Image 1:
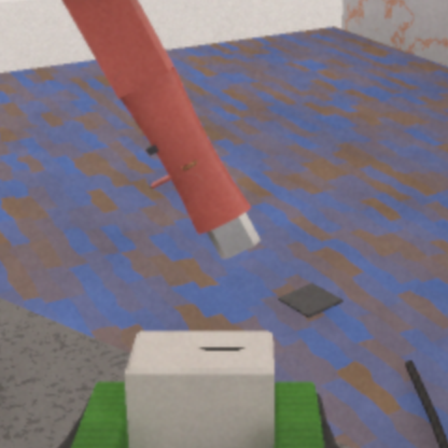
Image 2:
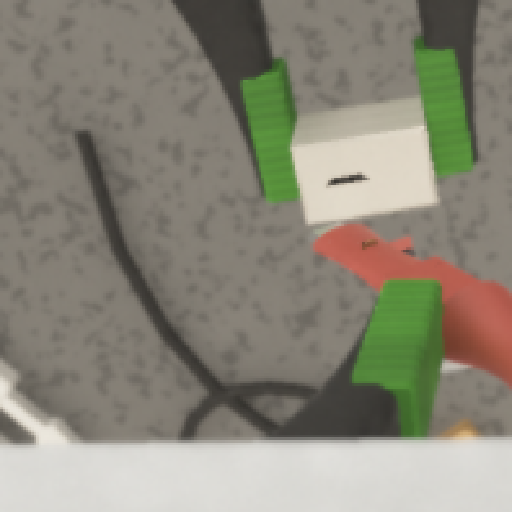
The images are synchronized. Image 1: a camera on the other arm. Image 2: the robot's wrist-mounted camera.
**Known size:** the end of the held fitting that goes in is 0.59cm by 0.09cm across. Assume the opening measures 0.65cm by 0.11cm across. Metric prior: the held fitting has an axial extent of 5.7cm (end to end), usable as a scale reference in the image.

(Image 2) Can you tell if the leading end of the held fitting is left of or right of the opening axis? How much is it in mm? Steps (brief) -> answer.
Tip at [326, 229], opening at [347, 179]
Gap along the axis ≈ 13.6 mm
Pushed straight in, it lands at [330, 192]
Its miss has a component of 14.6 px left
Scale that way ≈ 6.96 px/mm
Offset = 14.6 / 6.96 = 2.1 mm
Answer: 2.1 mm left
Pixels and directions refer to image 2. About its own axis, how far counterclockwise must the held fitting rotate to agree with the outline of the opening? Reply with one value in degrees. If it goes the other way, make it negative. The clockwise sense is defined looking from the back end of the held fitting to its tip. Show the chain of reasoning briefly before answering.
Across its tip, its midline runs from [306, 235] to [345, 223]
Matched to the opening, that would run from [306, 236] to [345, 222]
So it's rolled about 2° clockwise
Answer: 2
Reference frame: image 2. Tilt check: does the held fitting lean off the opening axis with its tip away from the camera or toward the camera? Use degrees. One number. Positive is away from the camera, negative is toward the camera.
9
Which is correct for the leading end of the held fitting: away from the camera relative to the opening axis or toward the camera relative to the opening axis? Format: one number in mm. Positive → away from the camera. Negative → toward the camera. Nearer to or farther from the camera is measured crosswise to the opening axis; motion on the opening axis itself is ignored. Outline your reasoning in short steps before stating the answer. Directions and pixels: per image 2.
Image 2: tip at [326, 229], opening at [347, 179]
Image 1: tip at [241, 251], opening at [222, 349]
Let g be the gap along the axis, d the offset away from image 2's camera, and s the offset to the right in image 2
s ≈ -2.1 mm
In image 2 it looks 7.0 mm out along the axis: 0.36 g + 0.93 d + 0.02 s = 7.0
In image 1 it looks 12.9 mm out along the axis: 0.9 g + 0.42 d + 0.14 s = 12.9
Solving: g = 13.6 mm, d = 2.3 mm
Answer: 2.3
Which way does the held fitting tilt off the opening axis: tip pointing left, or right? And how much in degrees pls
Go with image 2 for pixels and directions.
26° left
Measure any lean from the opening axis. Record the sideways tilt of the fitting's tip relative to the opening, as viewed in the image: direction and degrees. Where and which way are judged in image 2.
Left, 26°
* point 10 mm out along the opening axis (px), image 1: [220, 281]
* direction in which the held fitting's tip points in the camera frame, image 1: [0.46, 0.82, 0.35]
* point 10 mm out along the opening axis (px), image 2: [344, 205]
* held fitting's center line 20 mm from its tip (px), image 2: [394, 271]
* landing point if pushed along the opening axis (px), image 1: [241, 344]
